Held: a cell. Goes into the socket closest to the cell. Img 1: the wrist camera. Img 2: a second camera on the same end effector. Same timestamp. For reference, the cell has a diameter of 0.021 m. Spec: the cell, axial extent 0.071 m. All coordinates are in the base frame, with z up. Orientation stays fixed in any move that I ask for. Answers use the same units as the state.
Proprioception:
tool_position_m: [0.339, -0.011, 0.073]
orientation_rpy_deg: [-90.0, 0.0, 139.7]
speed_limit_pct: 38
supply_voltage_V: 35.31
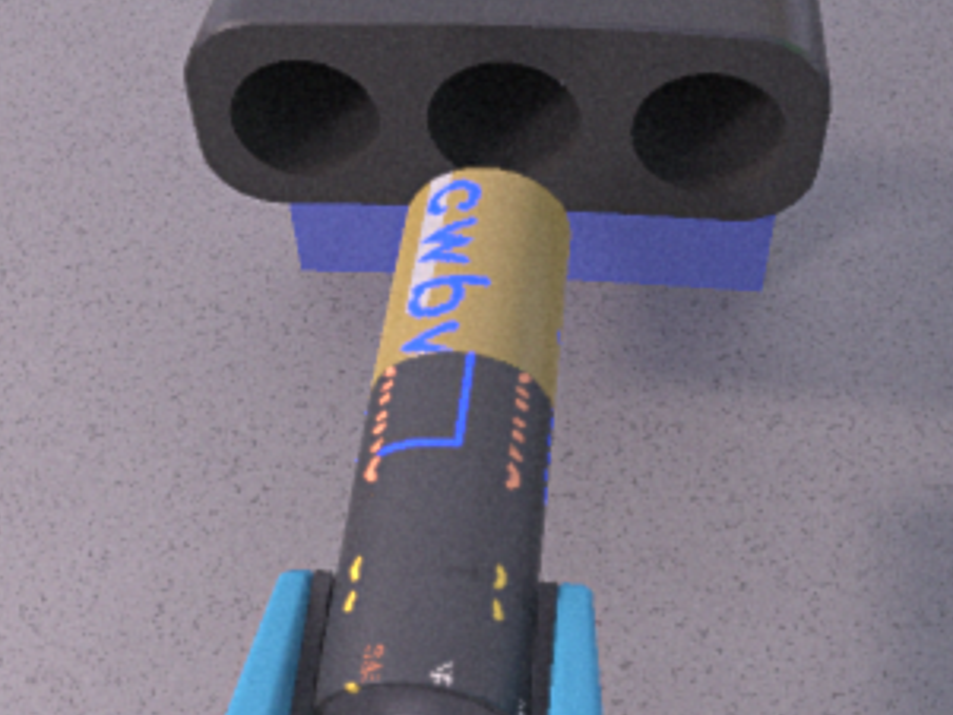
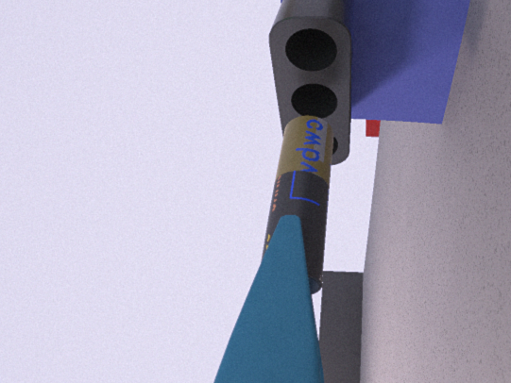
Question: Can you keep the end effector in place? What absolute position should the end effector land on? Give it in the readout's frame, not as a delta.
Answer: [0.339, -0.011, 0.073]
